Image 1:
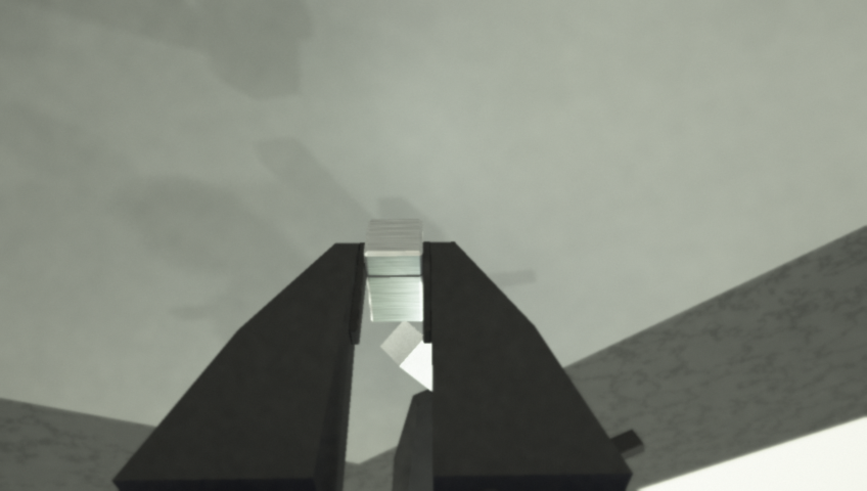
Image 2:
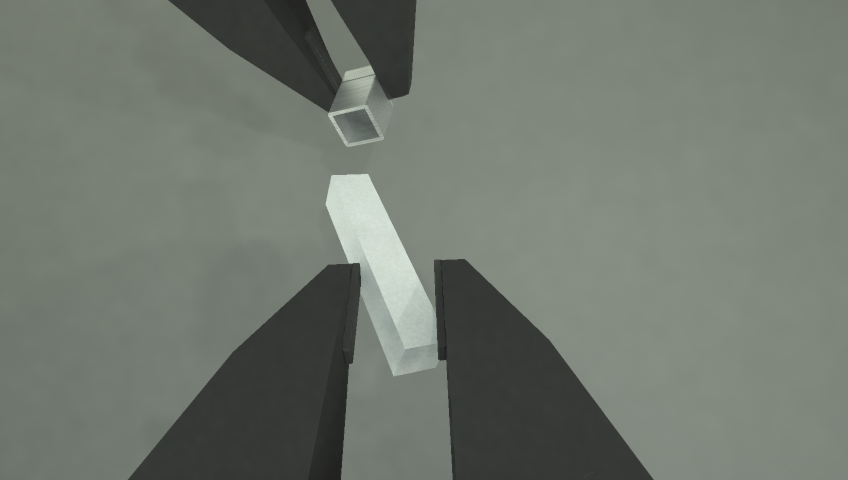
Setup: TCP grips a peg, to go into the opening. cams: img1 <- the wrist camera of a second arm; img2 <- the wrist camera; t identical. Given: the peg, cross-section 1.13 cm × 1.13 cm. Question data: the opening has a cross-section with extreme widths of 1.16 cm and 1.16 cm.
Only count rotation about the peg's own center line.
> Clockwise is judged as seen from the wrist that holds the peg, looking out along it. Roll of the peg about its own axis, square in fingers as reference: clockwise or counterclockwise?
clockwise

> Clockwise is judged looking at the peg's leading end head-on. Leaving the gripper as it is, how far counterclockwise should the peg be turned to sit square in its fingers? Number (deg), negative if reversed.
-19
